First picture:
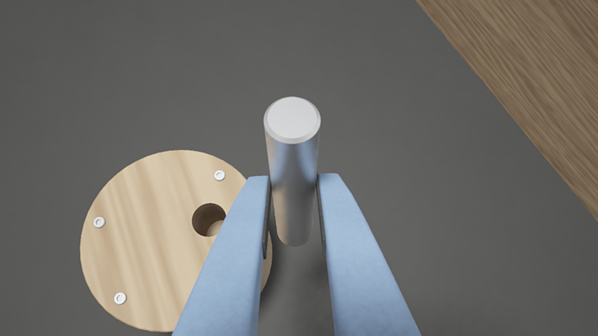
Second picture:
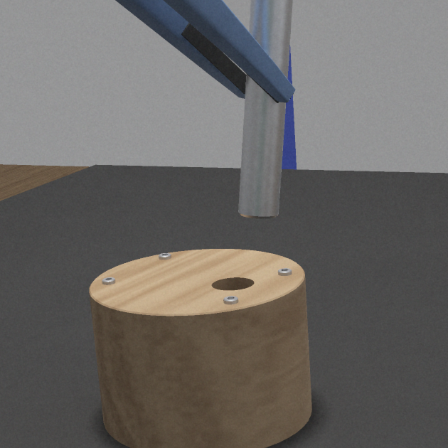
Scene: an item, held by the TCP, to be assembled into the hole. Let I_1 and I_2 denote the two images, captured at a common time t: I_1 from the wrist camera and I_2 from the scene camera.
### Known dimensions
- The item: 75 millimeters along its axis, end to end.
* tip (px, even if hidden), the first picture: (294, 230)
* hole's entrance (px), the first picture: (209, 219)
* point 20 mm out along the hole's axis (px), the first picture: (200, 208)
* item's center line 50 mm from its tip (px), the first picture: (293, 168)
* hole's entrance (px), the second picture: (232, 283)
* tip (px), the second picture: (258, 215)
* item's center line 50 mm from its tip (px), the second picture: (267, 63)
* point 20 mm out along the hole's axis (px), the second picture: (229, 233)
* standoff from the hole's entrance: 36.5 mm
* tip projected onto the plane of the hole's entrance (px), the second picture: (264, 318)
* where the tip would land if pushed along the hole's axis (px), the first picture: (295, 247)

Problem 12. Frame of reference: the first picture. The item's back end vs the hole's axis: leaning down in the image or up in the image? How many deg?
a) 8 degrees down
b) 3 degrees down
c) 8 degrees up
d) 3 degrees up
c

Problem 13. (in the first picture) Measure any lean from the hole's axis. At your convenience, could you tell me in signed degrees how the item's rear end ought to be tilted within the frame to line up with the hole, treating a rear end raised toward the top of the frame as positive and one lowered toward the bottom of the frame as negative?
-8°

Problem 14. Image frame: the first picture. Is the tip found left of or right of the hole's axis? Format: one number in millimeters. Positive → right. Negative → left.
+40.5

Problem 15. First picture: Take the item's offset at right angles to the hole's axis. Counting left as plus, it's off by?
-40.5 mm

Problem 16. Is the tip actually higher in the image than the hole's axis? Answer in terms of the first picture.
no

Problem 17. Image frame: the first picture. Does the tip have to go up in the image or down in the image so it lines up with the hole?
up

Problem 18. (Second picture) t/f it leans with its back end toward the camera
false

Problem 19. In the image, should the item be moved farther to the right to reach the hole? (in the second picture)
No

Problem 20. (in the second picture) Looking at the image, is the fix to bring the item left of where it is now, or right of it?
The fix is to bring it left.

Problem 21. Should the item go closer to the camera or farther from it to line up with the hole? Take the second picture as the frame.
Farther

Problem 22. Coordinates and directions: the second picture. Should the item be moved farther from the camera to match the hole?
Yes
